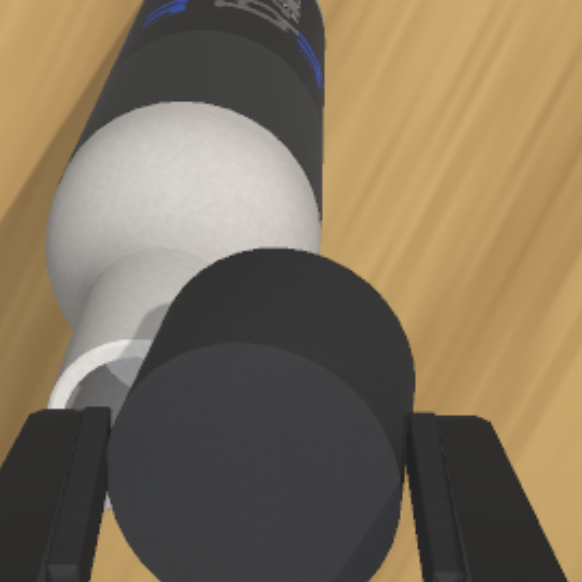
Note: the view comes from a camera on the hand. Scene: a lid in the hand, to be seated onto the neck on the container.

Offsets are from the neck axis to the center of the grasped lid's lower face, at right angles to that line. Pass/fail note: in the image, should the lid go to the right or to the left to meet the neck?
To the left
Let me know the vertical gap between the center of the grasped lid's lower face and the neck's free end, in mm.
5.7 mm
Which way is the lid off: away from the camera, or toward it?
toward
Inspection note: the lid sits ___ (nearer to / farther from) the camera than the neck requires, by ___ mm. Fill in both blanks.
Nearer to, 10.7 mm
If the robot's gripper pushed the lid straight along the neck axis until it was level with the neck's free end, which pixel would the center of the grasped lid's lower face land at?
(286, 338)
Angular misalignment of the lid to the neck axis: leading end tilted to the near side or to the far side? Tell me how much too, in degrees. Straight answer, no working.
near side, 1°
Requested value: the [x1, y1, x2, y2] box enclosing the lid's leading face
[157, 246, 414, 492]
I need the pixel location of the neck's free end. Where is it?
(138, 430)
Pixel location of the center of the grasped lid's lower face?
(284, 370)
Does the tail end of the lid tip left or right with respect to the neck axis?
left
